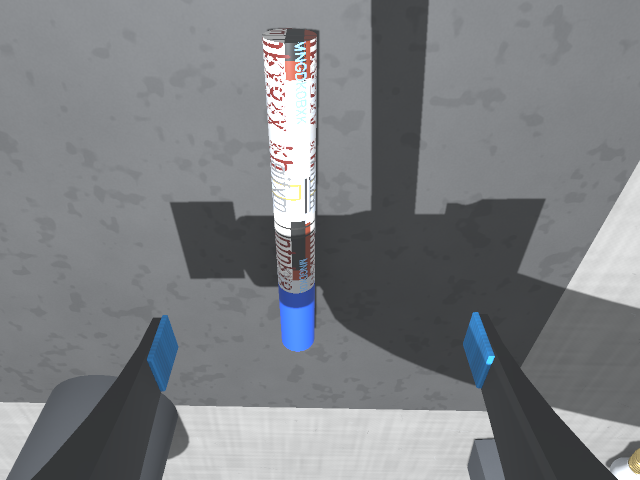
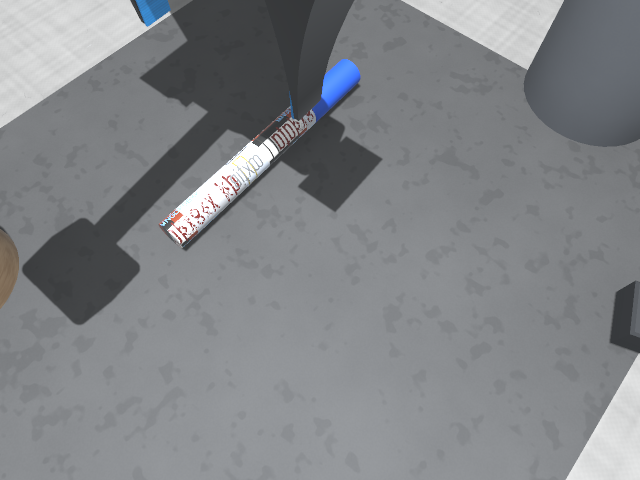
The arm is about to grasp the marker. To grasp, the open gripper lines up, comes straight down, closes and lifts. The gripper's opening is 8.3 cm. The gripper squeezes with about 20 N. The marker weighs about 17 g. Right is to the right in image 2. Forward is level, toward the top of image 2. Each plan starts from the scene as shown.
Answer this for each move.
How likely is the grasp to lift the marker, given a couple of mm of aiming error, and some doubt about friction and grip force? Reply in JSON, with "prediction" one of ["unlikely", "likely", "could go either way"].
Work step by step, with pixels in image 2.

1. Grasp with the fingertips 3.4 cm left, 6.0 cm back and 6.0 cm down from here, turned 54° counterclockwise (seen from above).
Open fingertips: (80, 269) and (252, 227)
Their height above the table: 0.6 cm
Way in: clear.
The fingers overlap it by 1.1 cm from their tips.
They only catch its edge, so the first finger pushes it aside.
Answer: {"prediction": "unlikely"}

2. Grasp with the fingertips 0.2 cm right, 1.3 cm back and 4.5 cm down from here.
Open fingertips: (187, 110) and (310, 195)
Their height above the table: 2.0 cm
Way in: clear.
Between the pads: nothing. They close 0.4 cm short of it.
Answer: {"prediction": "unlikely"}

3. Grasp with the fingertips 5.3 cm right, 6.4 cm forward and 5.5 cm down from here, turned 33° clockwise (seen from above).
Open fingertips: (321, 10) and (368, 107)
Their height above the table: 1.0 cm
Way in: clear.
The fingers overlap it by 0.6 cm from their tips.
They meet a corner or a slope.
That's too steep for friction to hold.
Answer: {"prediction": "unlikely"}

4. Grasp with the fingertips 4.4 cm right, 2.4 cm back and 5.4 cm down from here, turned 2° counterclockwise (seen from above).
Open fingertips: (265, 140) and (397, 221)
Their height above the table: 1.1 cm
Way in: a finger hits the marker at (255, 142).
Answer: {"prediction": "unlikely"}

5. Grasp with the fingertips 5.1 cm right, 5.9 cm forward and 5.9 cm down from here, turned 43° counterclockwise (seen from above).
Open fingertips: (269, 70) and (408, 62)
Their height above the table: 0.6 cm
Way in: clear.
The fingers overlap it by 1.0 cm from their tips.
They meet a corner or a slope.
That's too steep for friction to hold.
Answer: {"prediction": "unlikely"}

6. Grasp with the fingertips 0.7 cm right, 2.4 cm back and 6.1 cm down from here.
Open fingertips: (201, 147) and (321, 231)
Their height above the table: 0.5 cm
Way in: clear.
The fingers overlap it by 1.2 cm from their tips.
Width at the pads: 1.7 cm
Once gripped, the pads press on it head-on.
Weight: about 17 g
Center of mass: (269, 145), 2.1 cm horizontally from the middle of where it's gripped
The pads can hold that.
Answer: {"prediction": "likely"}
